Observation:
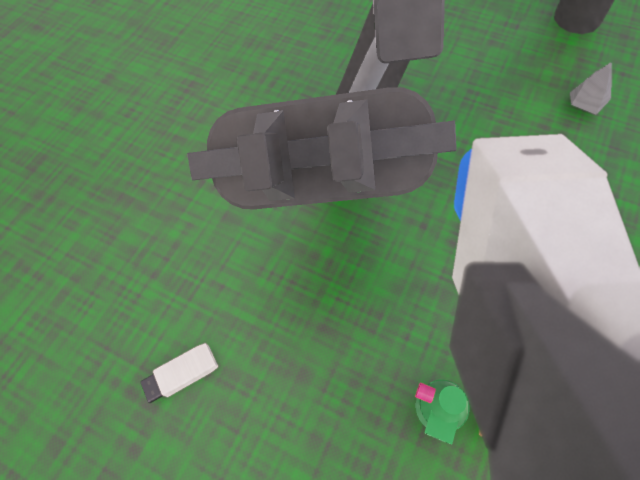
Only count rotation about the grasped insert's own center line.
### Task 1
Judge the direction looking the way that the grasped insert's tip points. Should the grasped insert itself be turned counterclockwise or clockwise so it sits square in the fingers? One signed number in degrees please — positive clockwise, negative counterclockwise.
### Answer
4
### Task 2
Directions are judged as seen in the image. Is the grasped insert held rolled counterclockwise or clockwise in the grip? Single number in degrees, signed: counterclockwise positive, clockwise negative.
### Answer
4
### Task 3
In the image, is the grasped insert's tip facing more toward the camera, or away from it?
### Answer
Away
